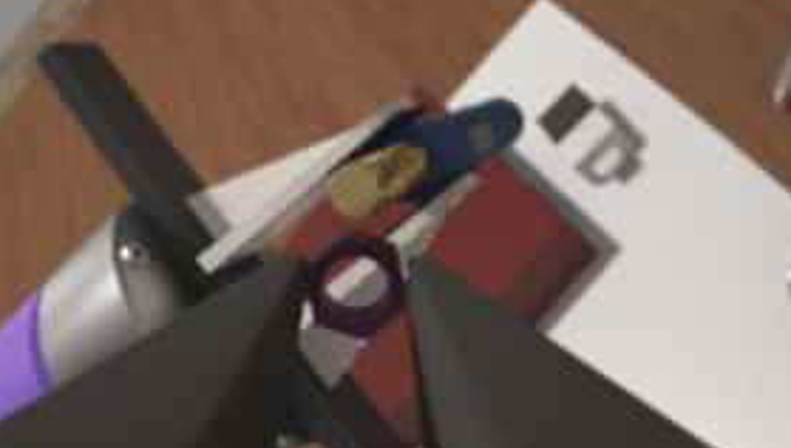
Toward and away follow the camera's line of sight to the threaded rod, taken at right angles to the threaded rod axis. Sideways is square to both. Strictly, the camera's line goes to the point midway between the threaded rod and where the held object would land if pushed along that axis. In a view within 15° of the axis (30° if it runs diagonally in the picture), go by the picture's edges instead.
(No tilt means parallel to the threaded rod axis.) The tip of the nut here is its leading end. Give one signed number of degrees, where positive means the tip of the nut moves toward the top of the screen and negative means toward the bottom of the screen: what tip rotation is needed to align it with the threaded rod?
-10

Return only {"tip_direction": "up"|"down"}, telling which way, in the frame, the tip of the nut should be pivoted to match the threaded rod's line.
{"tip_direction": "down"}

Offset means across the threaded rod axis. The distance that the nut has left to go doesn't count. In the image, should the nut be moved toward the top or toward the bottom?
Top

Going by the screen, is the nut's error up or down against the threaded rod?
The error is down on the screen.

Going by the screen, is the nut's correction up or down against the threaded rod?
The correction is up on the screen.

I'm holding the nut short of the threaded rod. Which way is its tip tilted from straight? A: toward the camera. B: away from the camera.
B

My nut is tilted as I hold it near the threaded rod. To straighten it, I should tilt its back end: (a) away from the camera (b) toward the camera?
a

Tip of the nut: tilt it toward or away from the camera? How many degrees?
Toward, 16°
